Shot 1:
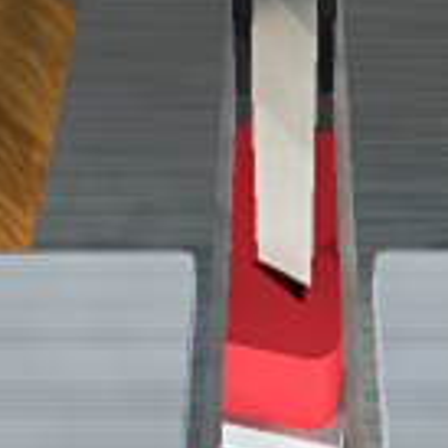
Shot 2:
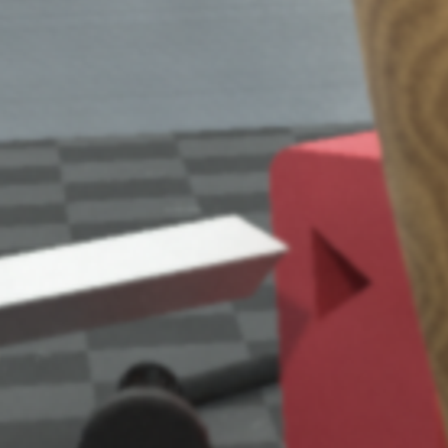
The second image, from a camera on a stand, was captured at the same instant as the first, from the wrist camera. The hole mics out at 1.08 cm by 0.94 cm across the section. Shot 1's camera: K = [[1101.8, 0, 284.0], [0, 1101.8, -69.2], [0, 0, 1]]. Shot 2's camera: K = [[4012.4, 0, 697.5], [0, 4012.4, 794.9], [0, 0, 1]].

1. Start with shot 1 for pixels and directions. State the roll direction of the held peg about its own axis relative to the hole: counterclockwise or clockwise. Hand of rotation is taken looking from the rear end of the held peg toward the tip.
counterclockwise
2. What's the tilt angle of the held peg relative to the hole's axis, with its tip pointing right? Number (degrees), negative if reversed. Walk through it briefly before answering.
Tip at (292, 258)
50 mm back along its center line: (293, 23)
If it were straight, that would be at (294, 21)
The difference has a component of 0.7 px left
At about 8.66 px/mm, that's 0.7 / 8.66 = 0.1 mm
Its rear end leans asin(0.1 / 50) = 0° that way
Answer: 0
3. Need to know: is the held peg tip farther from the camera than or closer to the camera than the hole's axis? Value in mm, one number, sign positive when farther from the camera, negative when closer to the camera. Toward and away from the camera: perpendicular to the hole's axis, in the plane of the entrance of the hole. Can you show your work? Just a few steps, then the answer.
Shot 1: tip at (292, 258), hole at (290, 269)
Shot 2: tip at (258, 253), hole at (333, 277)
Let g be the gap along the axis, d the offset away from shot 1's camera, and s the offset to the right in shot 1
s ≈ 0.4 mm
In shot 1 it looks 1.5 mm out along the axis: 0.52 g + 0.85 d = 1.5
In shot 2 it looks 7.3 mm out along the axis: 0.74 g + 0.02 d + 0.67 s = 7.3
Solving: g = 9.6 mm, d = -4.1 mm
Answer: -4.1
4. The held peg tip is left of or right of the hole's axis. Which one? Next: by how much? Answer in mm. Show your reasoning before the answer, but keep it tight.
Tip at (292, 258), hole at (290, 269)
Gap along the axis ≈ 9.6 mm
Pushed straight in, it lands at (292, 293)
Its miss has a component of 2.7 px right
Scale that way ≈ 6.54 px/mm
Offset = 2.7 / 6.54 = 0.4 mm
Answer: right, 0.4 mm
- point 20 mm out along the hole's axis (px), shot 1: (290, 193)
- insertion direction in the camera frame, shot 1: [0.00, 0.75, 0.66]
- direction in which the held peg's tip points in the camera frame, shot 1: [0.00, 0.74, 0.67]
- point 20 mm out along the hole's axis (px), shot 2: (195, 306)
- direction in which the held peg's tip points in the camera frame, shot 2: [0.66, -0.24, 0.71]
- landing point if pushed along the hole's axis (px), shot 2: (323, 240)
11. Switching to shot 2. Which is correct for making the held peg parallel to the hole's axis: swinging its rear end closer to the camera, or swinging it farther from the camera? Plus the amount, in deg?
0°
